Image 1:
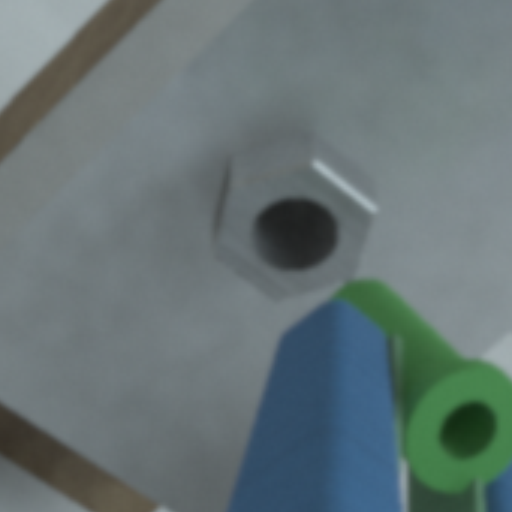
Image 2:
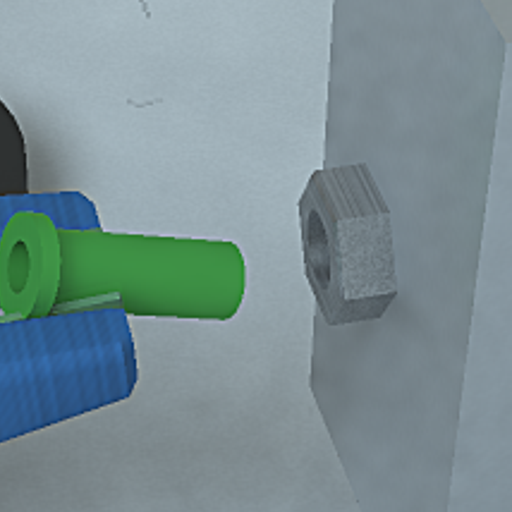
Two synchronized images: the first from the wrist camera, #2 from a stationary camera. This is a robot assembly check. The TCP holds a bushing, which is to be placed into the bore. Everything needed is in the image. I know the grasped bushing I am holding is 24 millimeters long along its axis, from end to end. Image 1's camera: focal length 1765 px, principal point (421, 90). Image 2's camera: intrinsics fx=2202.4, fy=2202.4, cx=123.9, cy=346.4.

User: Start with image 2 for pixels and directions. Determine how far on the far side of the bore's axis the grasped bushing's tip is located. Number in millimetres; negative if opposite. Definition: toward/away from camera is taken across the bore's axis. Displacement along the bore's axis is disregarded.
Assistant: -5.9
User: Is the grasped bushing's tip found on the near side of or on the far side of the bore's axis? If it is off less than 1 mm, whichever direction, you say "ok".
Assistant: Near side
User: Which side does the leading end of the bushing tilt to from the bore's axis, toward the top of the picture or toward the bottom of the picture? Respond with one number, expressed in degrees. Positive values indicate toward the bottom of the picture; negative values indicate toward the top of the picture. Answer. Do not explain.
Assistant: 11
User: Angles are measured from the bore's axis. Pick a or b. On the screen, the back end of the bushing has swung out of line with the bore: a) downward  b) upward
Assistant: b
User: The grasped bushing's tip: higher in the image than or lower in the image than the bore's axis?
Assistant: Lower
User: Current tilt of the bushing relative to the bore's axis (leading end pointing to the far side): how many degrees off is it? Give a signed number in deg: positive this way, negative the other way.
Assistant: 18
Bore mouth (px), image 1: (294, 234)
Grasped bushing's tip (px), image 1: (360, 319)
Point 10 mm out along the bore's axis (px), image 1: (297, 292)
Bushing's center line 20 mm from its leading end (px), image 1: (448, 410)
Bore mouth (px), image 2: (318, 249)
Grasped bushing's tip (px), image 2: (225, 280)
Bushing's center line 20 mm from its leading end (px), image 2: (53, 269)
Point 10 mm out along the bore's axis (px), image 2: (229, 263)
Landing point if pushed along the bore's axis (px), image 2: (334, 263)
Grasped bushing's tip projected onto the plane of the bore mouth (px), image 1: (353, 249)
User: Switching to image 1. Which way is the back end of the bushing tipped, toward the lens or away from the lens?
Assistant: Toward the lens
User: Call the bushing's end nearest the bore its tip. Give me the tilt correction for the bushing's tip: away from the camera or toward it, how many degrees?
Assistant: Toward the camera, 10°
